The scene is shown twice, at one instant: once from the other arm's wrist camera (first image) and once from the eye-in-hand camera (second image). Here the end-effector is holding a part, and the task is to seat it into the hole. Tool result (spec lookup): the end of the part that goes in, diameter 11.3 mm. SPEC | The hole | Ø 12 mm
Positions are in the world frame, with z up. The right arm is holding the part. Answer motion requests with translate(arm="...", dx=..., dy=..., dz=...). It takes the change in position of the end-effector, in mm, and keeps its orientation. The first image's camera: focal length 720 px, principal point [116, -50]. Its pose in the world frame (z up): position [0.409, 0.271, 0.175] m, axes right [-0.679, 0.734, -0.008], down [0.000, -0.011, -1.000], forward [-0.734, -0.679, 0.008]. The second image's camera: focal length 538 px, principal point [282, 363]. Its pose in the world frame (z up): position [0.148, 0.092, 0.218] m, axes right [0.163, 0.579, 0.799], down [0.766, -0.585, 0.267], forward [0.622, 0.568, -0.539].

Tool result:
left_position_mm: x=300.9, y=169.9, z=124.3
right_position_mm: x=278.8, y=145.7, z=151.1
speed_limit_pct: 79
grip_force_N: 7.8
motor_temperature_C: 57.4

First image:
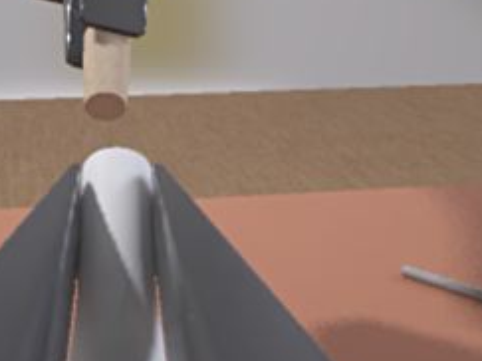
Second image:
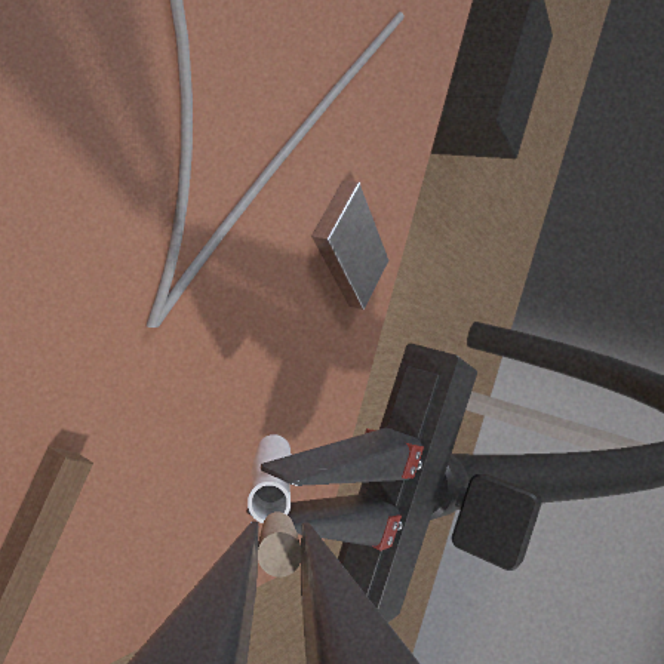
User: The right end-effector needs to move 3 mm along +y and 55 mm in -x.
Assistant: translate(arm="right", dx=-55.0, dy=3.0, dz=0.0)
